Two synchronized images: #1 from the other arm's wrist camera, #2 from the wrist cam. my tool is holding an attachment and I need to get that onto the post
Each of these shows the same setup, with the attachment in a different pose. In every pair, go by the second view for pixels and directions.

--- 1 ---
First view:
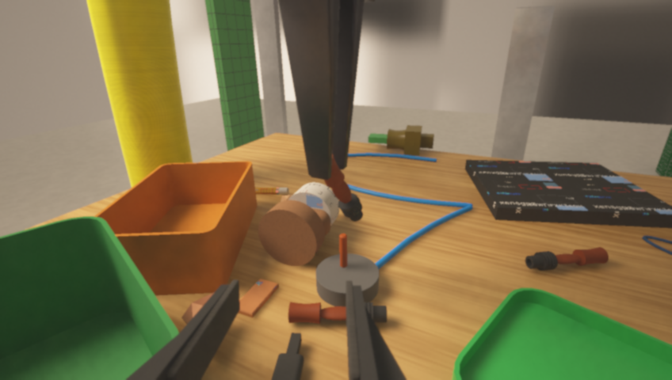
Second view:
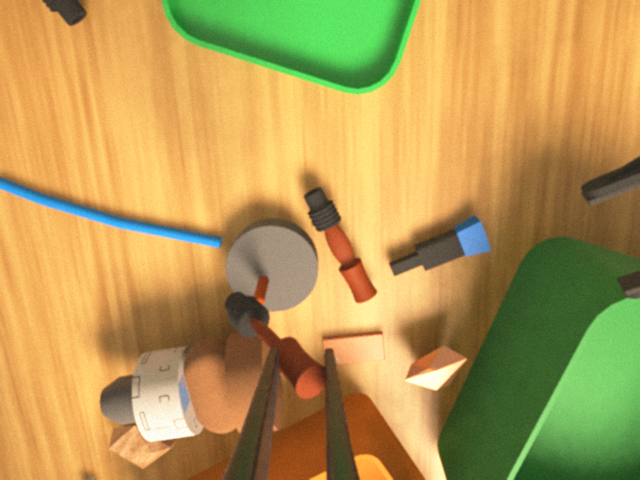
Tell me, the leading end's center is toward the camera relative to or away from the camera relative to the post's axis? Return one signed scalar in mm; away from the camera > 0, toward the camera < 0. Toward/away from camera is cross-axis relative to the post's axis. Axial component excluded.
-3.8
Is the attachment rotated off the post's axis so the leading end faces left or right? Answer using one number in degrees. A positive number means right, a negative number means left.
-33
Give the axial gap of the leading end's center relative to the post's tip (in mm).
13.4 mm

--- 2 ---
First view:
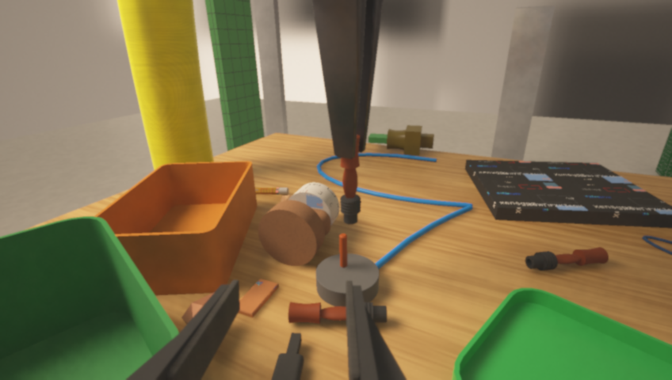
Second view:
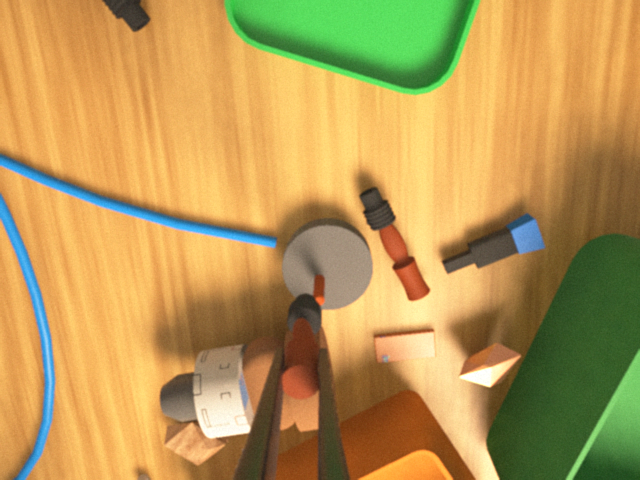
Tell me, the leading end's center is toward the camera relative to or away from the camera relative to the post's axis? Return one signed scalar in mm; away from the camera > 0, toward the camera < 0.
-2.8
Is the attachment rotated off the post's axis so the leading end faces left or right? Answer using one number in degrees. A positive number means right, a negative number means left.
-1
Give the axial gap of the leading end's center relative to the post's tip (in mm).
9.2 mm

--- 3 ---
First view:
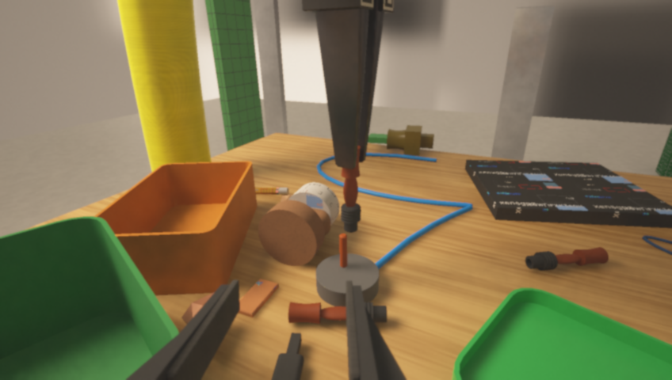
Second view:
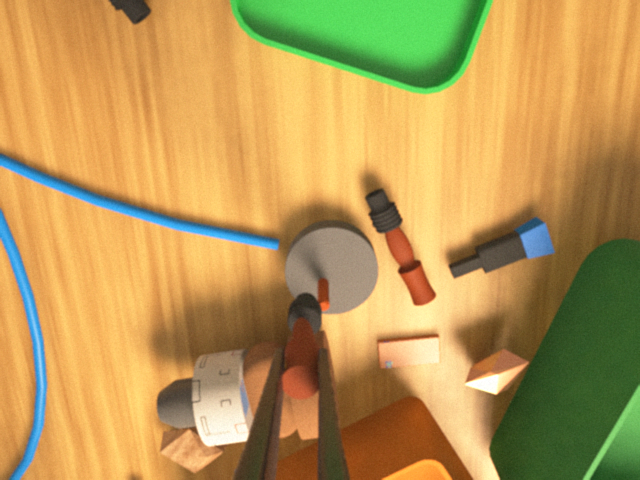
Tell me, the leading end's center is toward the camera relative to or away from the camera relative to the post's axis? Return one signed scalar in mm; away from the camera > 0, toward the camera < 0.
-2.0
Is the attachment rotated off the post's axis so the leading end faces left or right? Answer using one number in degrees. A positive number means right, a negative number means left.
0
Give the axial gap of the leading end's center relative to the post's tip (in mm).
1.1 mm
